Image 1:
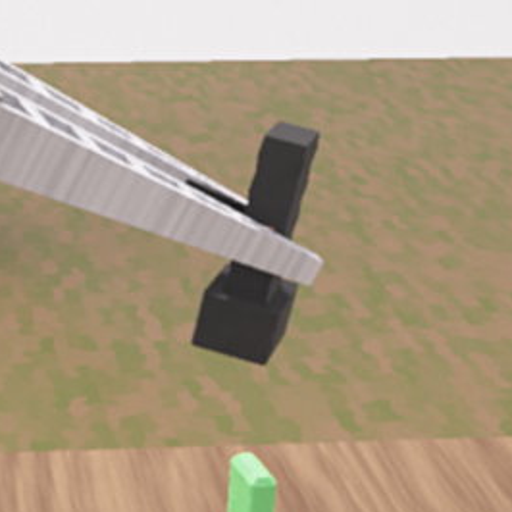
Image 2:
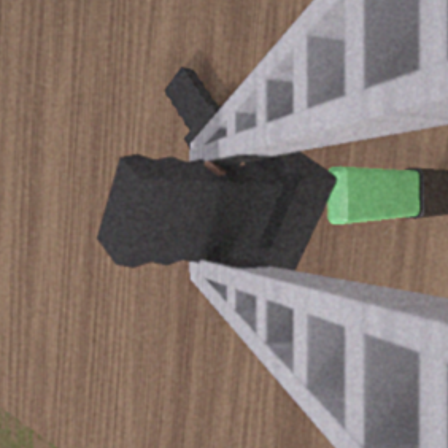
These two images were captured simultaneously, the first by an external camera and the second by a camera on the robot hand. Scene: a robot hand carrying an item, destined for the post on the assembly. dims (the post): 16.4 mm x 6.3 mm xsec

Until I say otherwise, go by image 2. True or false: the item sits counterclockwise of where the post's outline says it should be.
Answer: False.

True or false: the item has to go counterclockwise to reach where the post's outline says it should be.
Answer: True.

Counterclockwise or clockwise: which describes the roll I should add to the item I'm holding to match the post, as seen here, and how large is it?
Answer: Counterclockwise, 31°.

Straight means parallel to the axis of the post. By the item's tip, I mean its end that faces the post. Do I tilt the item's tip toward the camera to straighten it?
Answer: No.

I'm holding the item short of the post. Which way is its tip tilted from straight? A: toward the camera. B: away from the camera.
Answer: A

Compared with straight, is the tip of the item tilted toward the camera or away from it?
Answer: The tip is tilted 11° toward the camera.

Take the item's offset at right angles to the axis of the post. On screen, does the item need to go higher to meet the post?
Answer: Yes

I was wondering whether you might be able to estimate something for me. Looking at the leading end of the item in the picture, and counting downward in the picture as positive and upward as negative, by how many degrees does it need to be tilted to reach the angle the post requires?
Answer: -2°

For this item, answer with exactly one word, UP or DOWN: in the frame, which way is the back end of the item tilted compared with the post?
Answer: UP

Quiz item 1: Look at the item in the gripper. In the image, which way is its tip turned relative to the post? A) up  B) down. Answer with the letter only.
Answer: B

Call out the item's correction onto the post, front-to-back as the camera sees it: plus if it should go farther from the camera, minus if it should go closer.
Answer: +4.1 mm

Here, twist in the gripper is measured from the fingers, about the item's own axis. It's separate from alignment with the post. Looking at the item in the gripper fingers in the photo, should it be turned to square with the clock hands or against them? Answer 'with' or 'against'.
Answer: against

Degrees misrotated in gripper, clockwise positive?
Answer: +31°

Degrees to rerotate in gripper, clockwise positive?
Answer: -31°
